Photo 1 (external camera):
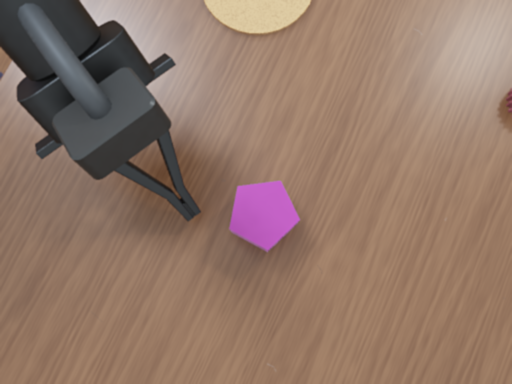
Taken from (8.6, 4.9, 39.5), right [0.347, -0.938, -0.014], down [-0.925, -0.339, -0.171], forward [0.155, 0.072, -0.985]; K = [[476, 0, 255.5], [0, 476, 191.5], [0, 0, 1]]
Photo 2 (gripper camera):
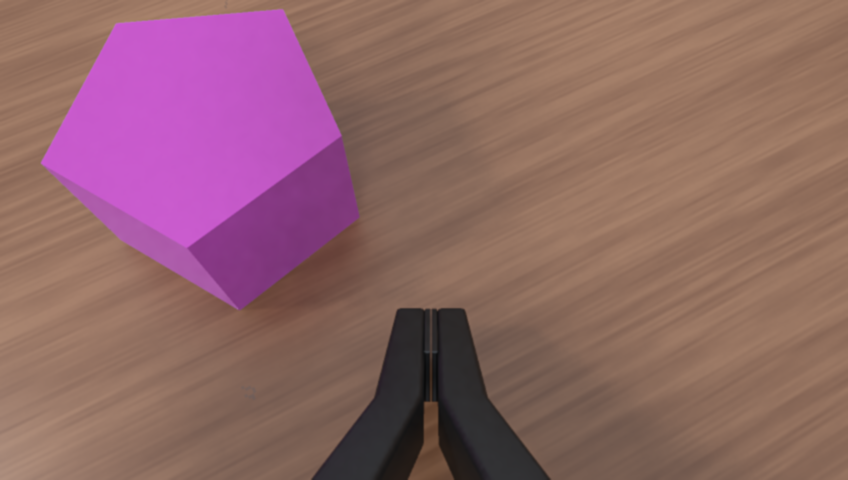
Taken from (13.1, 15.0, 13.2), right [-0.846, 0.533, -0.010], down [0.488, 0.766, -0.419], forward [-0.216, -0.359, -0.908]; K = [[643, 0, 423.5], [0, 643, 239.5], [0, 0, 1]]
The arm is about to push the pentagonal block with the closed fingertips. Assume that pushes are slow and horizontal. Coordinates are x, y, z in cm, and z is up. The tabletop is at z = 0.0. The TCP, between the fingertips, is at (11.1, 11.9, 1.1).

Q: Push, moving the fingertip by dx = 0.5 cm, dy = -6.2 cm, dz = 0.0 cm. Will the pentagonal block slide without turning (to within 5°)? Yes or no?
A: No

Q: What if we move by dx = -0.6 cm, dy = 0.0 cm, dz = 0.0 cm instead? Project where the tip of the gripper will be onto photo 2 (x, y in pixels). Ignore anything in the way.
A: (456, 315)

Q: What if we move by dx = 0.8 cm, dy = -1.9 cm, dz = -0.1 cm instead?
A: (349, 276)
